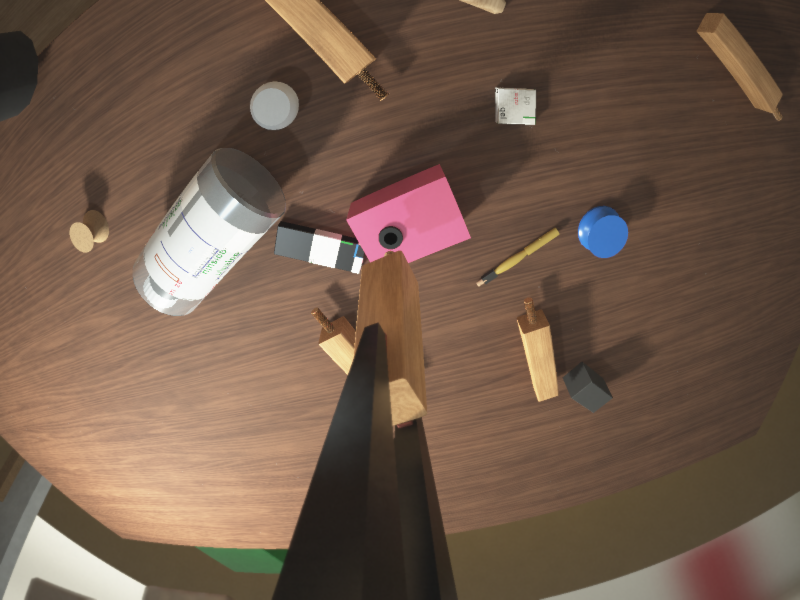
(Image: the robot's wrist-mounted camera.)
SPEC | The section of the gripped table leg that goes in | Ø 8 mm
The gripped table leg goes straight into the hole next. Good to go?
Yes. It's lined up and straight, so guide it straight in.
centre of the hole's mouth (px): (390, 238)
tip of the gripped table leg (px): (390, 256)
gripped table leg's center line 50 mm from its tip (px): (390, 301)
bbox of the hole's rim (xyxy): [383, 232, 397, 244]
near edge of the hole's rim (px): (390, 232)
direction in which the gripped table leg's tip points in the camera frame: [0.00, -0.58, 0.82]
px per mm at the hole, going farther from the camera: 1.4
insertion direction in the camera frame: [0.00, -0.58, 0.82]
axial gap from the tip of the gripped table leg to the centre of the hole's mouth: 25.6 mm
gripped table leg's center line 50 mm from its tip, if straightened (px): (390, 301)
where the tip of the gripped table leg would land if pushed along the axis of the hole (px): (390, 238)
